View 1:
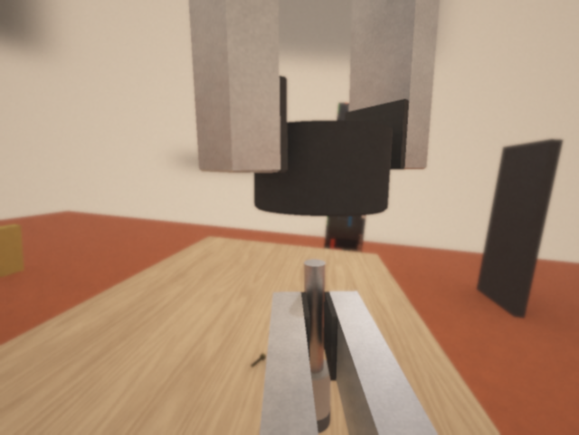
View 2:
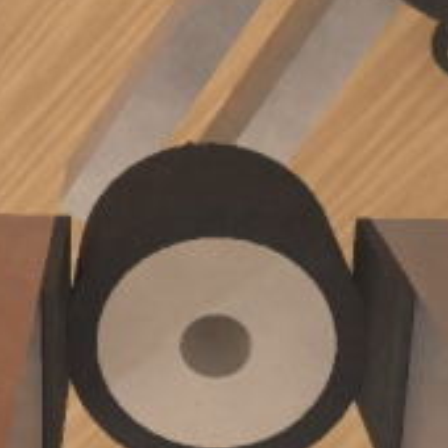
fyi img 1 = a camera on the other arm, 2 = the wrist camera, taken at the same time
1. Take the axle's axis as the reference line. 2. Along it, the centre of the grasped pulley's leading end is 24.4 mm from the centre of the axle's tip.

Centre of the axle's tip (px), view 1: (314, 262)
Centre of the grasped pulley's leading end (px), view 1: (319, 207)
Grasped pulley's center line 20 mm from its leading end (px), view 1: (321, 135)
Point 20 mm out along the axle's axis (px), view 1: (315, 210)
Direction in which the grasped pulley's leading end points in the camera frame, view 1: [-0.01, 0.99, 0.15]
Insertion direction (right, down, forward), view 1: [0.01, 0.98, 0.18]
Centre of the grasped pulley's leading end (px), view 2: (206, 260)
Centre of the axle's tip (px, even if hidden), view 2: (120, 287)
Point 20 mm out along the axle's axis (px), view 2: (118, 354)
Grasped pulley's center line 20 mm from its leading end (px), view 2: (215, 342)
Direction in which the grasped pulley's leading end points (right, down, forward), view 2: [0.03, -0.23, 0.97]
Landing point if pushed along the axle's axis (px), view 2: (194, 192)
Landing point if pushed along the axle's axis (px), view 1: (318, 287)
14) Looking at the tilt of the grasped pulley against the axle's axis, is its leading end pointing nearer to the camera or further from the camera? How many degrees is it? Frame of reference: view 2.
Nearer, 1°
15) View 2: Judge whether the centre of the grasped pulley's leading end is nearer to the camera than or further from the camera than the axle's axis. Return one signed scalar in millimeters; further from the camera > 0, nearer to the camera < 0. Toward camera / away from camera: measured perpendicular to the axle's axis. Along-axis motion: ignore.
-18
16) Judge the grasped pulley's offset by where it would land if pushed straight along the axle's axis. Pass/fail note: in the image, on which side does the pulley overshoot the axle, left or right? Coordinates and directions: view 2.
Right
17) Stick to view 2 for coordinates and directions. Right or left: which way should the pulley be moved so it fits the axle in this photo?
left
